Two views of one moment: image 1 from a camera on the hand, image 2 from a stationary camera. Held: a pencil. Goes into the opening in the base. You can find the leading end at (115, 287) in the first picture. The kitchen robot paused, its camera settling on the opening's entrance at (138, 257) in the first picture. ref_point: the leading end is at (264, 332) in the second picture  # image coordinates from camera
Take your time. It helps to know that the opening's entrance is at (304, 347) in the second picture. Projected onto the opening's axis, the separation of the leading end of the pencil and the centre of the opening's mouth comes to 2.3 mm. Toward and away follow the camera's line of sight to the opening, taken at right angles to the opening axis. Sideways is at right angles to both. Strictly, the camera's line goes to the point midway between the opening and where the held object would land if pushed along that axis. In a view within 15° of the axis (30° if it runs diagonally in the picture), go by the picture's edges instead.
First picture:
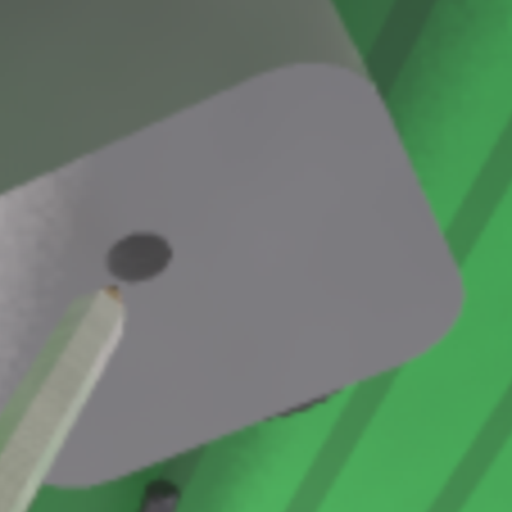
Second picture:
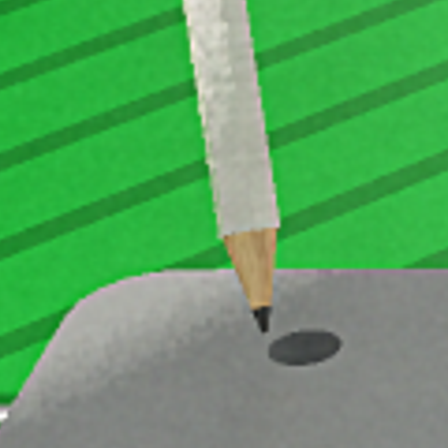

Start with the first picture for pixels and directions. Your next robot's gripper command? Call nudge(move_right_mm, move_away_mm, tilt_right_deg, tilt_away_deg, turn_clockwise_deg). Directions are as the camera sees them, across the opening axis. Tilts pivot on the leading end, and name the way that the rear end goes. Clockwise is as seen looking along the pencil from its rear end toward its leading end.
nudge(3.8, -1.7, 16, 27, 0)
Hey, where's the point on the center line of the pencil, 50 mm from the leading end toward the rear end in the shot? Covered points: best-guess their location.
(22, 444)
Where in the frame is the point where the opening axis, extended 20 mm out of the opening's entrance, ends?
(172, 365)
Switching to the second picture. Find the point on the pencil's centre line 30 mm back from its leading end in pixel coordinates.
(224, 65)
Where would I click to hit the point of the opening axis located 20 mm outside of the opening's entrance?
(285, 183)
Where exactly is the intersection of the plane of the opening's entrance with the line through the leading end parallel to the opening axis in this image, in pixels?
(267, 351)
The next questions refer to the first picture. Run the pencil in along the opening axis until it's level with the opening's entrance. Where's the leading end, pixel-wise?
(111, 275)
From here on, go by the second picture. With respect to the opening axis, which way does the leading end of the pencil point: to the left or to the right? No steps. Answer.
Right
